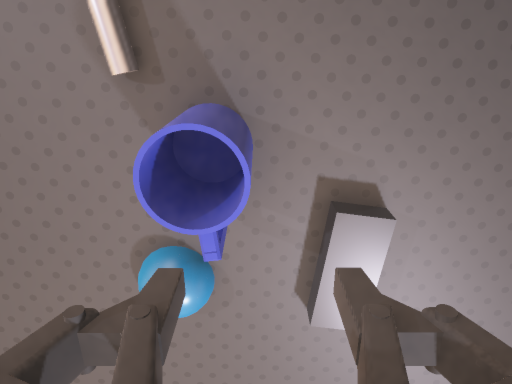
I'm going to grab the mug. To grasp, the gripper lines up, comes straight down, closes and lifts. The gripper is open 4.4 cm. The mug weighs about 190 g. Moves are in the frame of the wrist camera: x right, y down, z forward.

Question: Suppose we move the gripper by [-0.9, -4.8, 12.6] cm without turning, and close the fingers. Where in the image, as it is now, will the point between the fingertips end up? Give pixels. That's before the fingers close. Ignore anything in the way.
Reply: [243, 159]

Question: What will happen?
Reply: It's held firmly, and lifts cleanly.

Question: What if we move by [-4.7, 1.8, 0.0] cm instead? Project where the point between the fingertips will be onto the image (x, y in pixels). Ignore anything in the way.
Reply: [98, 342]

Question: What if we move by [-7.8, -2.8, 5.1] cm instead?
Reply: [81, 188]
